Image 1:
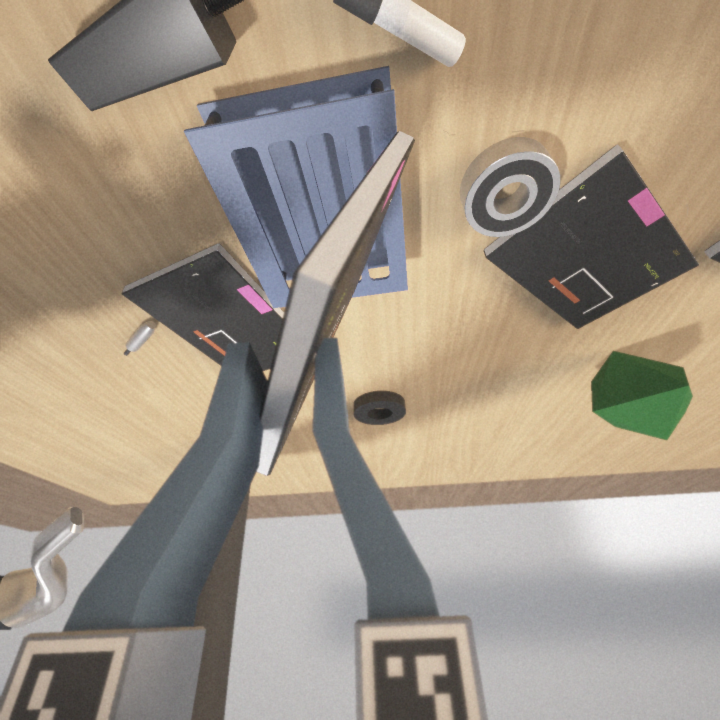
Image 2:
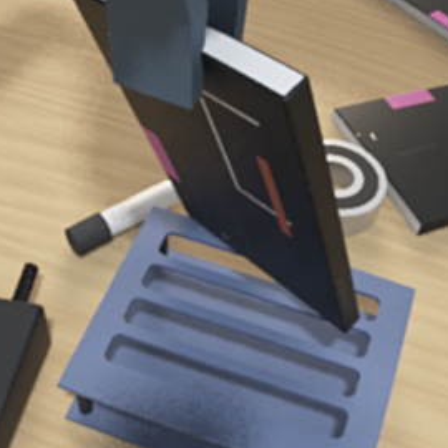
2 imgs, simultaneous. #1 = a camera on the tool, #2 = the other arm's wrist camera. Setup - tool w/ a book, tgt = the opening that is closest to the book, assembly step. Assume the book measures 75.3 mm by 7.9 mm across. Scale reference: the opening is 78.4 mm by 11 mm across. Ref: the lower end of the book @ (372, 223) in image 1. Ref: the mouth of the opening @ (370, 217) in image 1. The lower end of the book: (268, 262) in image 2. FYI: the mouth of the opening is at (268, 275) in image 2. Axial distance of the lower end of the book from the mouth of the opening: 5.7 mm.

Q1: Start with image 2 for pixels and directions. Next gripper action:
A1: Swing the book's rear end 16 degrees to the right and 11 degrees away from the viewer, pivoting on its leading end. Roll it 27 degrees anticlockwise, as seen from its rear end. Then slide it straight in.
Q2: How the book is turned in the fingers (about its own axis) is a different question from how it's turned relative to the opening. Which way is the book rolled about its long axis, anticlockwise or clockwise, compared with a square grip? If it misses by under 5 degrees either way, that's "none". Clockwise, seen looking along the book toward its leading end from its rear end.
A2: clockwise
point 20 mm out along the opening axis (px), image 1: (373, 245)
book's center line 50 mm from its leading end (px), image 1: (343, 278)
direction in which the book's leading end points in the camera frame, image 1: [0.23, -0.66, 0.72]
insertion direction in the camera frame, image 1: [-0.03, -0.82, 0.57]
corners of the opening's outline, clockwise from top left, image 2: (167, 230), (381, 298), (374, 323), (156, 252)
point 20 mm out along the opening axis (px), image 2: (276, 237)
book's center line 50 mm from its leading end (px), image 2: (234, 176)
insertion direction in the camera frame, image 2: [-0.05, 0.55, 0.83]
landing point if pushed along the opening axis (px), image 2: (266, 272)
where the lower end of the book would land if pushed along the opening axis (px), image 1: (372, 215)
